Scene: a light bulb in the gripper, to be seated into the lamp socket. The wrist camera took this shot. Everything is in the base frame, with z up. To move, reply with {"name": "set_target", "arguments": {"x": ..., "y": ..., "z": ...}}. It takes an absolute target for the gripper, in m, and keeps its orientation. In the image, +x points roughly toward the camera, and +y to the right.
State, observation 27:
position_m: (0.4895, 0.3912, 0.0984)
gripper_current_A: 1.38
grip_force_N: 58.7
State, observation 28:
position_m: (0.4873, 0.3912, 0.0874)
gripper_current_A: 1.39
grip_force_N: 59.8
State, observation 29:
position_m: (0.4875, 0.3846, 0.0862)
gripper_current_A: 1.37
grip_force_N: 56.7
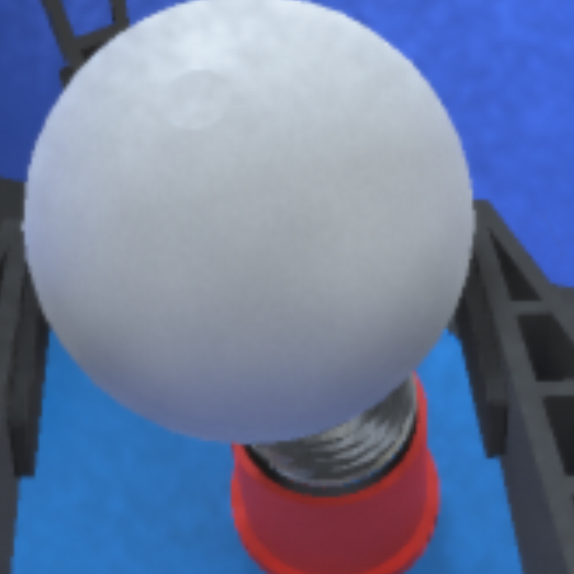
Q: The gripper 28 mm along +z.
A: {"name": "set_target", "arguments": {"x": 0.4875, "y": 0.3846, "z": 0.1142}}
